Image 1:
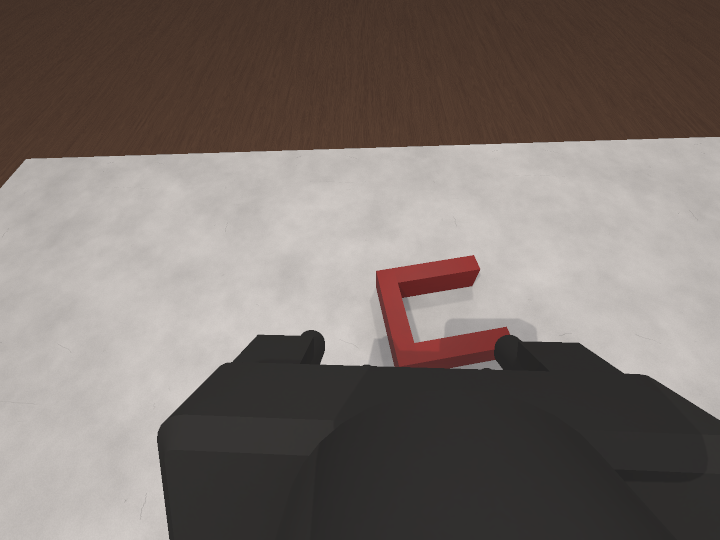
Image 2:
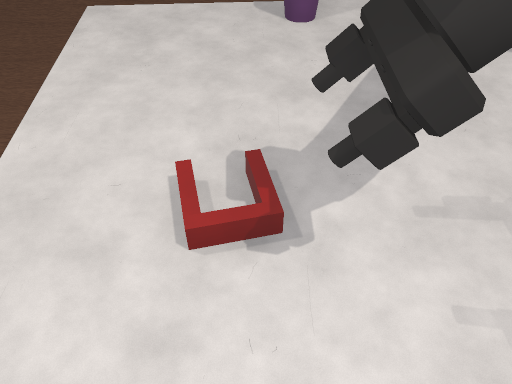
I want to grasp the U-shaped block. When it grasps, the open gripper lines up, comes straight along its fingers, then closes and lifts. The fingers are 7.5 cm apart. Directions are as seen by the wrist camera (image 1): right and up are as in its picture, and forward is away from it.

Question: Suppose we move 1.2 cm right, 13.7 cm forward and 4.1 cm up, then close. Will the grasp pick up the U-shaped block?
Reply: No

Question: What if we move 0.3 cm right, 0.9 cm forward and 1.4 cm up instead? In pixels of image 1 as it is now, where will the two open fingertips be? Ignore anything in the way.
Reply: (333, 311) and (491, 314)

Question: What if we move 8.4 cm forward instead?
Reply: (337, 318) and (445, 320)
